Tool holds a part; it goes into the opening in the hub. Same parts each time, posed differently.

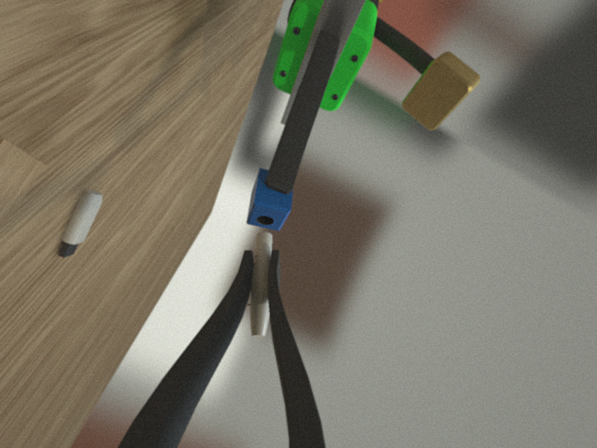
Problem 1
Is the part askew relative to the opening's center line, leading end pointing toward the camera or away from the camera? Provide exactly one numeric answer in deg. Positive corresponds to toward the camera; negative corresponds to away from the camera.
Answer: 1

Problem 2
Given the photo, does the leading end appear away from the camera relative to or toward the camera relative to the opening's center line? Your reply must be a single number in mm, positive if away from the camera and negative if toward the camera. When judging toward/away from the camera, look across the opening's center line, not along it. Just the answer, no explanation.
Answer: -1.6
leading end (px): (264, 235)
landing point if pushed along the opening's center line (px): (266, 219)

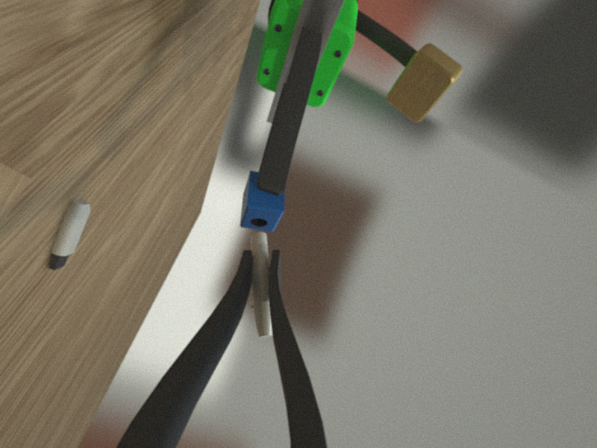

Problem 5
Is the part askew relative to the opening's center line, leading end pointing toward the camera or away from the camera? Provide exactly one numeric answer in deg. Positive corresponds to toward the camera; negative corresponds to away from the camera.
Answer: 2

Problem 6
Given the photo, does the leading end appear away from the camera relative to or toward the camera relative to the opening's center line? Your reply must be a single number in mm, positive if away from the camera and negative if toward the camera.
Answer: -3.3
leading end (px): (258, 235)
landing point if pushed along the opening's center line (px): (259, 219)

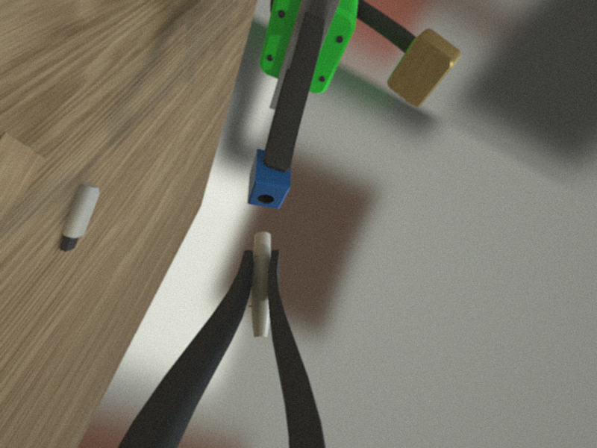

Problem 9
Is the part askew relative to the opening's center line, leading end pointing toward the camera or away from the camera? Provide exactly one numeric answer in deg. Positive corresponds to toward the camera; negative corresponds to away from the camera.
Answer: 3

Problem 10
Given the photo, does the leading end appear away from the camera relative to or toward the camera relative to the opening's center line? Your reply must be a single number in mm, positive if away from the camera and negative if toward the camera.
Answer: -3.5
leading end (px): (262, 234)
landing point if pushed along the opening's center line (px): (264, 195)
